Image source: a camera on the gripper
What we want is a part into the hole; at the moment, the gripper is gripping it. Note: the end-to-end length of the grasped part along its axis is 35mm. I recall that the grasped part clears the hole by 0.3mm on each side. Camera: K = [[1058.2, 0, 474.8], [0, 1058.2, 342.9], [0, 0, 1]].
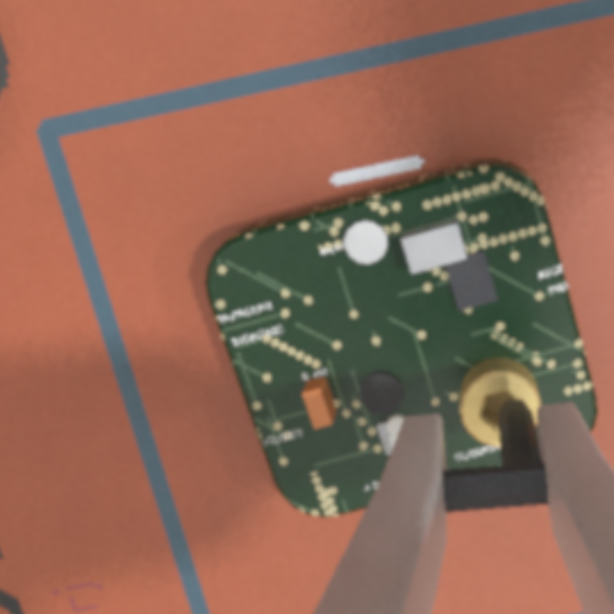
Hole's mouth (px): [500, 410]
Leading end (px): [515, 413]
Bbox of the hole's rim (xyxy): [482, 392, 519, 427]
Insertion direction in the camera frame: [-0.01, -0.28, 0.96]
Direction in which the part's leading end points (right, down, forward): [-0.01, -0.24, 0.97]
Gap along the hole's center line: 1.9 mm
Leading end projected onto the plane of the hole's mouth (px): [514, 409]
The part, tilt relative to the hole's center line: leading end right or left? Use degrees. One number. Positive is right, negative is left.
0
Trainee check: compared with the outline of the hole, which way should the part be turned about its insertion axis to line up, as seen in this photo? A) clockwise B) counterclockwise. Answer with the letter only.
B
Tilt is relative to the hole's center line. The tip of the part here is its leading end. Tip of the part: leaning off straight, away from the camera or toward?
Away
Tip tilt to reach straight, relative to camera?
2° toward the camera.
